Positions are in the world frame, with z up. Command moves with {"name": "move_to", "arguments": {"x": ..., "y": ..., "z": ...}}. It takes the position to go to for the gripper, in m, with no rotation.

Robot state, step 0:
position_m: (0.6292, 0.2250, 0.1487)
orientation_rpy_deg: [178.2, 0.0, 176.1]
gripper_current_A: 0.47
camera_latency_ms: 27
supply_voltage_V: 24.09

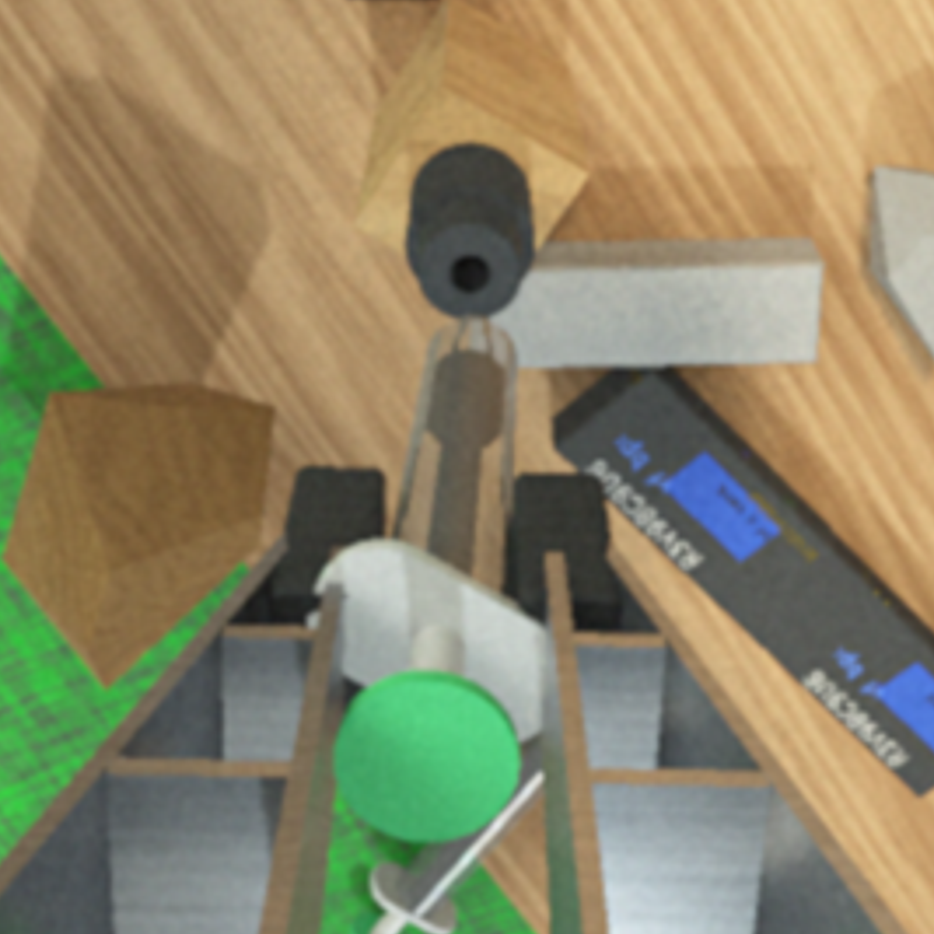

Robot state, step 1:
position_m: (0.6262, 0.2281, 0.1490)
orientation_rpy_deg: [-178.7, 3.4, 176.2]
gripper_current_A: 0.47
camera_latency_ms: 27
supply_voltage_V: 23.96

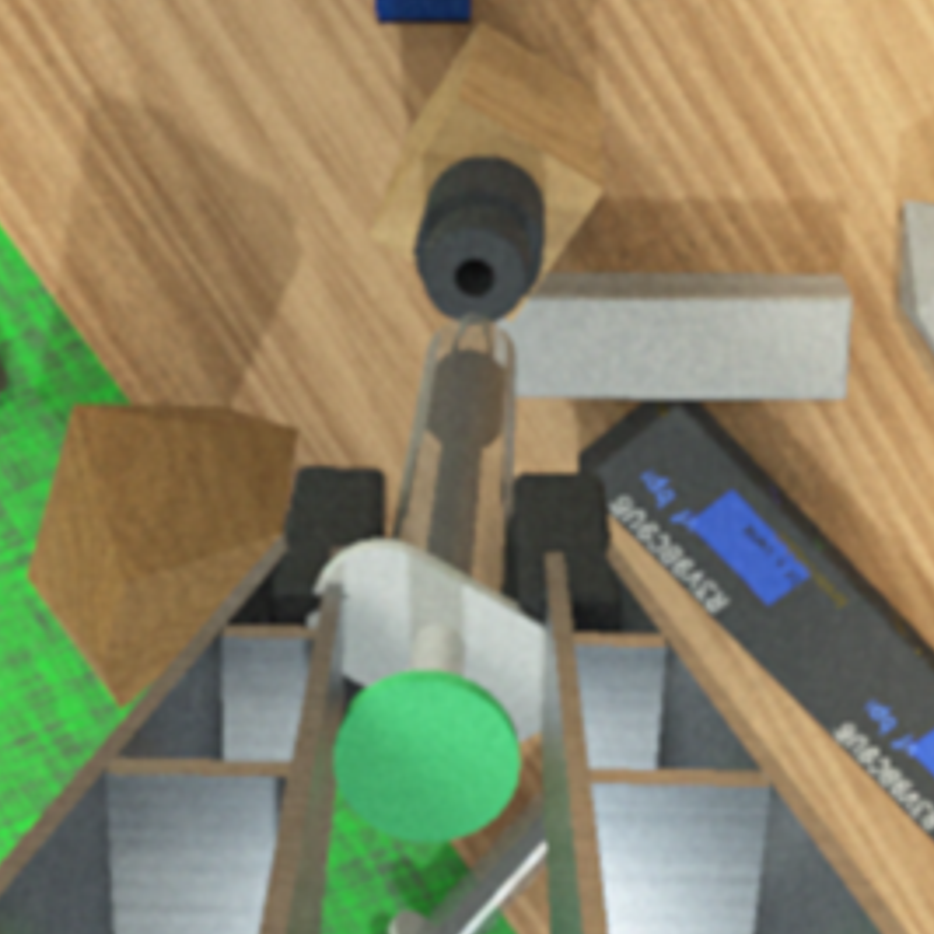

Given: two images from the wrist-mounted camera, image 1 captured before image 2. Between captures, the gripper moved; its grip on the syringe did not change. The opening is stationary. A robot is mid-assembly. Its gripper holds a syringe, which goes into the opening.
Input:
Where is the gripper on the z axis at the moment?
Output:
0.1490

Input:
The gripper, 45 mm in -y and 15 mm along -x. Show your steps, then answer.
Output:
Now at (0.6262, 0.2281, 0.1490)
Move by (-0.0150, -0.0450, 0.0000)
x: 0.6262 - 0.0150 = 0.6112
y: 0.2281 - 0.0450 = 0.1831
z: 0.1490 + 0.0000 = 0.1490
=> {"name": "move_to", "arguments": {"x": 0.6112, "y": 0.1831, "z": 0.1490}}
